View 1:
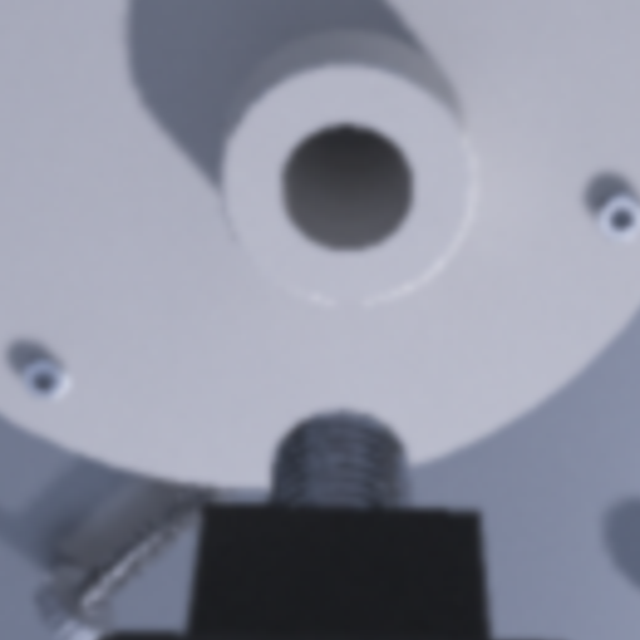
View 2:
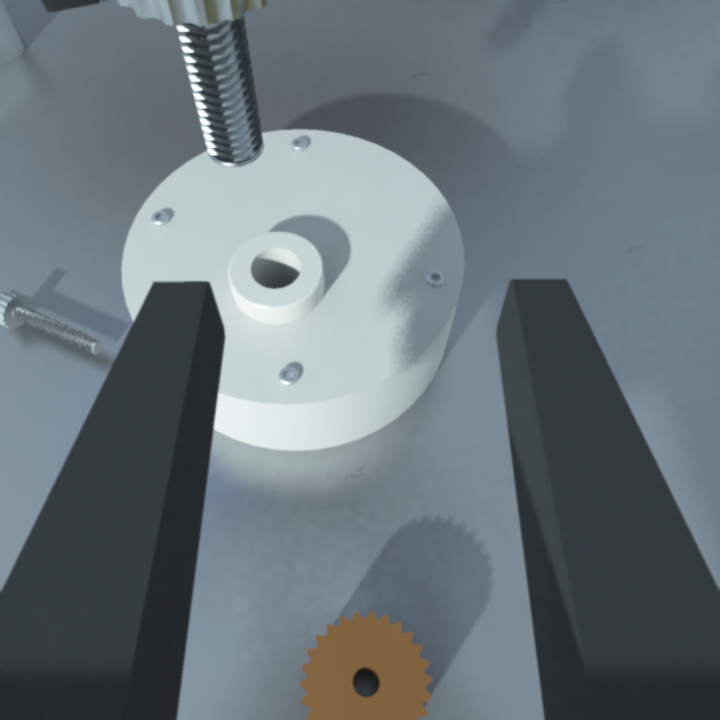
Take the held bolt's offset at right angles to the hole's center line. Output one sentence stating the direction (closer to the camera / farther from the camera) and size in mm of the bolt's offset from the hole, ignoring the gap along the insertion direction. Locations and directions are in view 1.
The bolt is 4 mm farther from the camera.
